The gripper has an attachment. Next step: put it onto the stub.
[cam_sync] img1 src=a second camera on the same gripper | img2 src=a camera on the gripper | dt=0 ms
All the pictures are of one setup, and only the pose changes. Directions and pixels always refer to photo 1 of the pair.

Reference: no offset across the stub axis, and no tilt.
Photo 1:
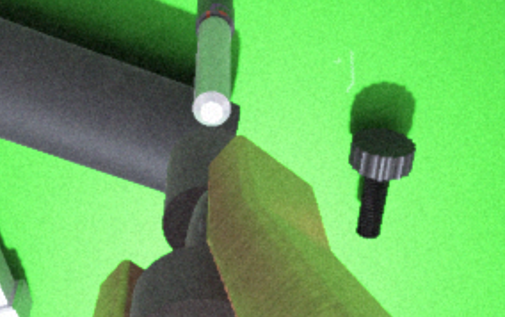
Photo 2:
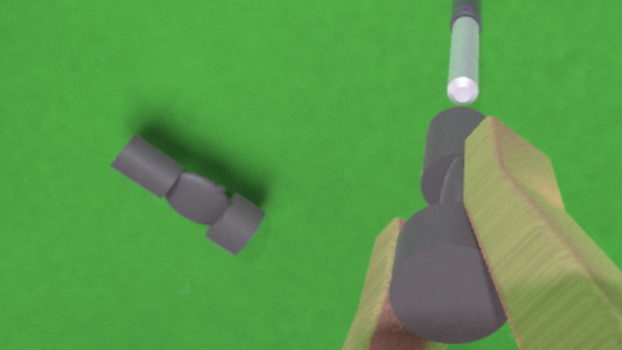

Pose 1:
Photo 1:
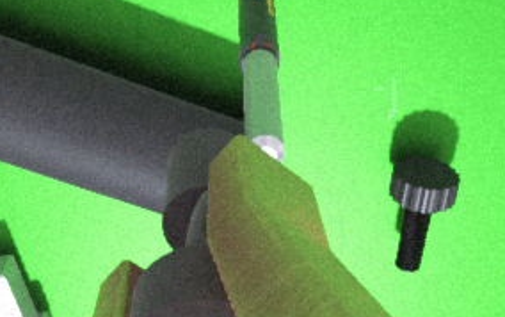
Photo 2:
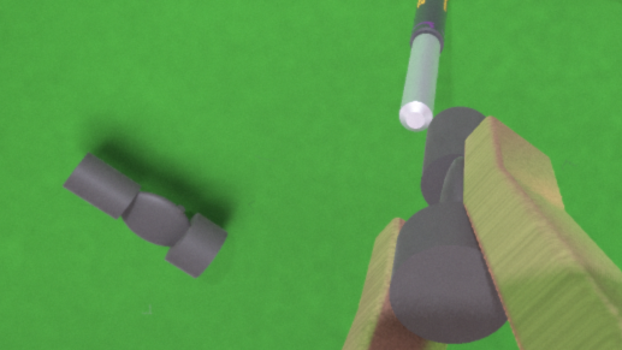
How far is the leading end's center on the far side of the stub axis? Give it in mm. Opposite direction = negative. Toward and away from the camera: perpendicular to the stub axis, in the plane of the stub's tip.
-1.5
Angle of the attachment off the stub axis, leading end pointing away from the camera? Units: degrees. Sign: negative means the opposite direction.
0
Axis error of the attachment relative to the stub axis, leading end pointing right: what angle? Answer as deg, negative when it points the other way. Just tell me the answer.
0

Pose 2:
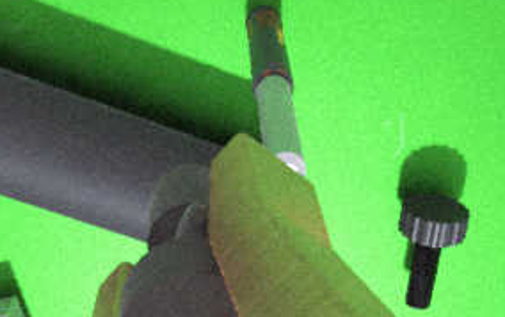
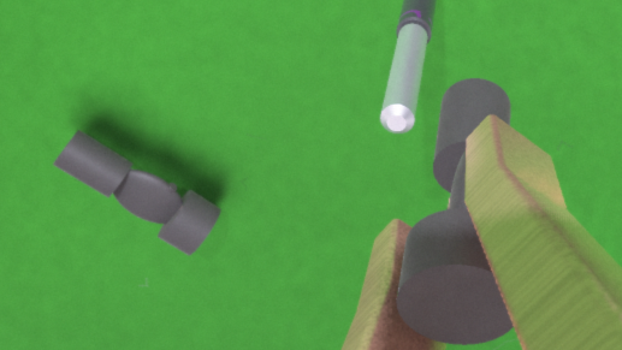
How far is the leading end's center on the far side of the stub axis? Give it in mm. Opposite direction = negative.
4.1
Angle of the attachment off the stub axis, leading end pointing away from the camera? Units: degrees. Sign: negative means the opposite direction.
6
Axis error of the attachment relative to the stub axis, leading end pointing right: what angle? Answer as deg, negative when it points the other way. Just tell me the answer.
-2

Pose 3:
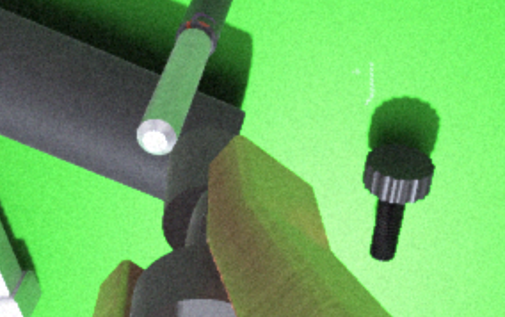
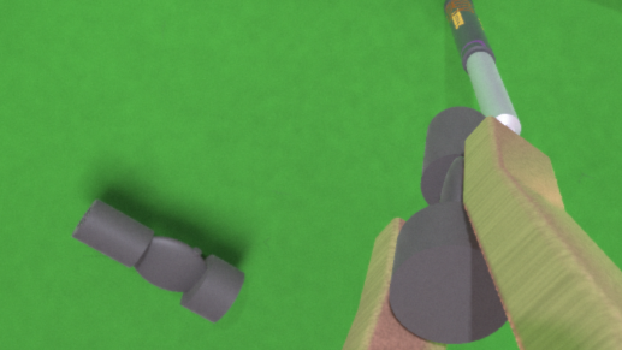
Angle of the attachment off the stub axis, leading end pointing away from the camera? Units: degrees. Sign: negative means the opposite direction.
5
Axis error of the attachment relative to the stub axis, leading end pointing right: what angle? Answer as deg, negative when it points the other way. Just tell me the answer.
-7

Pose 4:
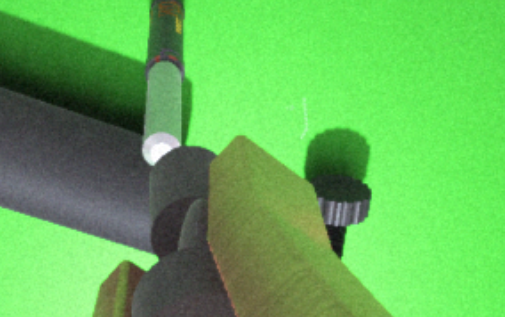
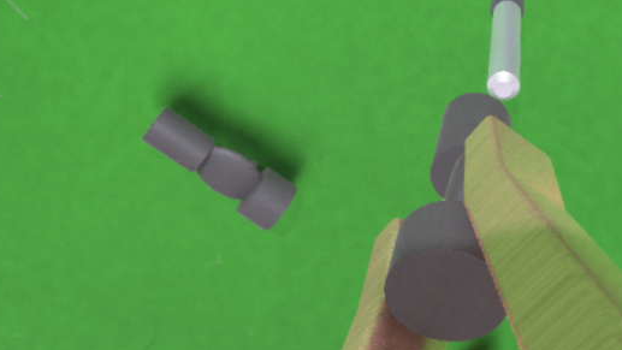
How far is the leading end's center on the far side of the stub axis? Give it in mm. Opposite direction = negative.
-0.7
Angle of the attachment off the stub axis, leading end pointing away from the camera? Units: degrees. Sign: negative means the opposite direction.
1
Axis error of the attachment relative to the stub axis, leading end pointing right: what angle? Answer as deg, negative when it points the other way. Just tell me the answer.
-2

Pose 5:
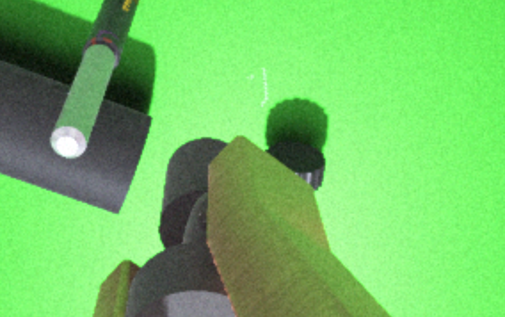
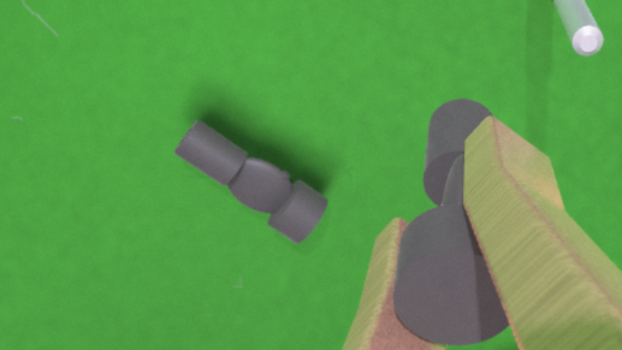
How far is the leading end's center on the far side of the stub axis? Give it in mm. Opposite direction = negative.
-17.8
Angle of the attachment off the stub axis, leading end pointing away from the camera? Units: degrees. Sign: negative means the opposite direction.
6
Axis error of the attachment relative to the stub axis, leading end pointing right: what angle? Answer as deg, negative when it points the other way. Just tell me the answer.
-2
